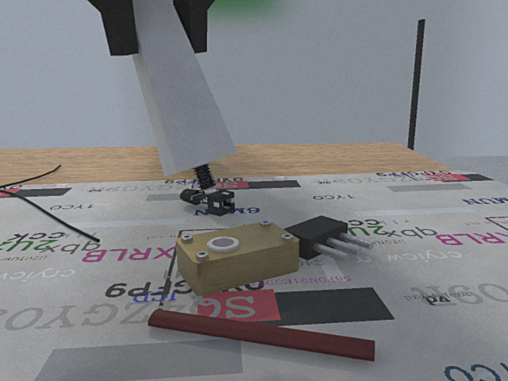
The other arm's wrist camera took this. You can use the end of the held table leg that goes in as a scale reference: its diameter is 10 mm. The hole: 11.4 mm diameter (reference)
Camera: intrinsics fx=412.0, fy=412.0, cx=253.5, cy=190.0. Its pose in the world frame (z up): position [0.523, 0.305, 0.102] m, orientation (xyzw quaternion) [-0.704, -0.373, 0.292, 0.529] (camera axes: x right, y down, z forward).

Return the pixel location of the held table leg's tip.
(208, 188)

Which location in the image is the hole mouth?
(223, 242)

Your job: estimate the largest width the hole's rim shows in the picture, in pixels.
22

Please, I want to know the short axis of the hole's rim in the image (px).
9

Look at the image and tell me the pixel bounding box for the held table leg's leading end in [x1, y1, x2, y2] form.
[199, 185, 217, 191]

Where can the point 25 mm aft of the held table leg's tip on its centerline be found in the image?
(191, 140)

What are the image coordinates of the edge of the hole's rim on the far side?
(222, 238)

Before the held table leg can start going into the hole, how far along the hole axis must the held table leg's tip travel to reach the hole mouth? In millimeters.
29 mm

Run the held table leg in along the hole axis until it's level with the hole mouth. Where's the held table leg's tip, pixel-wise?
(211, 242)

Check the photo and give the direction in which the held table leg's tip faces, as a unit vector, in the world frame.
[0.29, 0.17, -0.94]

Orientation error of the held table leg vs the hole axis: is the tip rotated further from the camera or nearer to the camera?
Nearer

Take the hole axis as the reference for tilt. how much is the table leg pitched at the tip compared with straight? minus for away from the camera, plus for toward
+11°

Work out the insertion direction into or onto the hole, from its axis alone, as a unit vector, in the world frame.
[0.00, 0.00, -1.00]

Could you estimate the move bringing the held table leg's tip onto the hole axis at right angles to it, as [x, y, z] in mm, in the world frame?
[3.2, 5.3, 0.0]

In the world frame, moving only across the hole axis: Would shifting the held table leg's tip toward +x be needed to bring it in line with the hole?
Yes

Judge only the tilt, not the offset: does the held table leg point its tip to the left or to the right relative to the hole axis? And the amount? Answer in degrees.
17 degrees right

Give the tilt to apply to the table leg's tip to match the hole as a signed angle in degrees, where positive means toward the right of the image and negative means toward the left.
-17°
